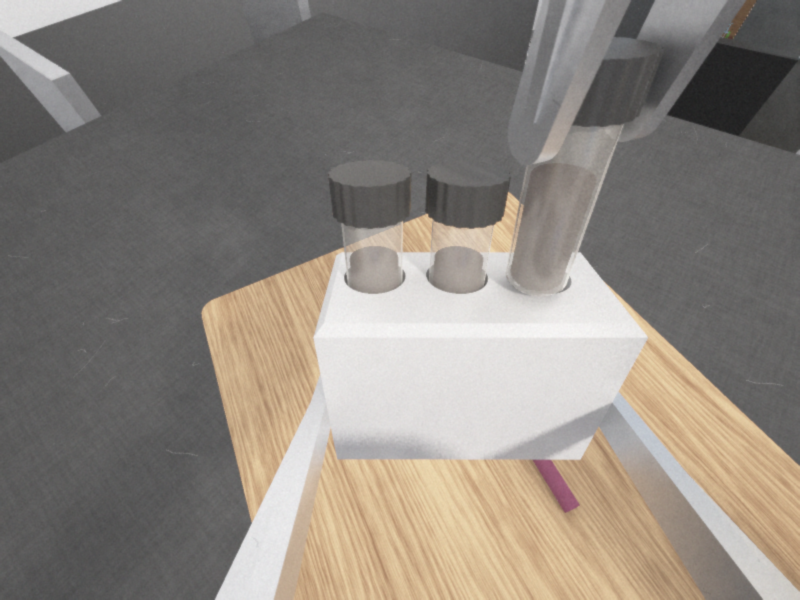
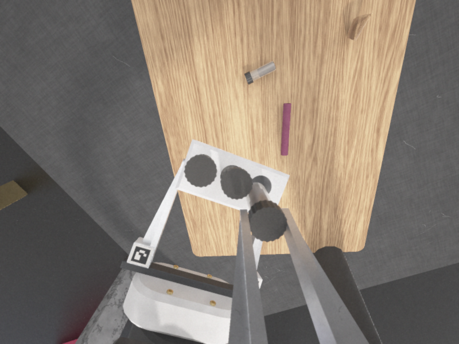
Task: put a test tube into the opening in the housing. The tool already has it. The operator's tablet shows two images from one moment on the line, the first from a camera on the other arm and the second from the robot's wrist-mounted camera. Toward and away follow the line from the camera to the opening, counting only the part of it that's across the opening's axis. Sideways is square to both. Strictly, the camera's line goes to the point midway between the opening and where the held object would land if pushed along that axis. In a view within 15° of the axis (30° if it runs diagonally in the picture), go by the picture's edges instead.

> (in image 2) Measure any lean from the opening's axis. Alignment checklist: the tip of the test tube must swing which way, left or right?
left
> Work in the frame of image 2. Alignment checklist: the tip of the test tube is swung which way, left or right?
right
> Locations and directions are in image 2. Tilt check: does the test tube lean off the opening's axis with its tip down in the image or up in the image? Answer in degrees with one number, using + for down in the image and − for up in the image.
-6
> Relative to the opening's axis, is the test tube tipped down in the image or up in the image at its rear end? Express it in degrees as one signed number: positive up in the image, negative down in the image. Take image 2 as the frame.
-6
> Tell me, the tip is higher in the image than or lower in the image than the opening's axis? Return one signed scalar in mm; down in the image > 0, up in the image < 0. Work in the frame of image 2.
3.3
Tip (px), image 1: (534, 278)
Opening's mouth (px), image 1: (538, 275)
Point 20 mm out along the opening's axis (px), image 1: (557, 207)
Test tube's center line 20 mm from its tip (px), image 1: (553, 211)
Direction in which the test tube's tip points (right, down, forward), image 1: [0.05, 0.72, 0.69]
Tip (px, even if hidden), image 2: (255, 191)
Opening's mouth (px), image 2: (260, 186)
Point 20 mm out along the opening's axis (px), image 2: (267, 193)
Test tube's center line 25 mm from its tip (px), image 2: (260, 204)
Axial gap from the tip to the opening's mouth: 2.2 mm
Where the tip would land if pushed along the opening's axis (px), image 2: (254, 191)
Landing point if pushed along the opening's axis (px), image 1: (533, 285)
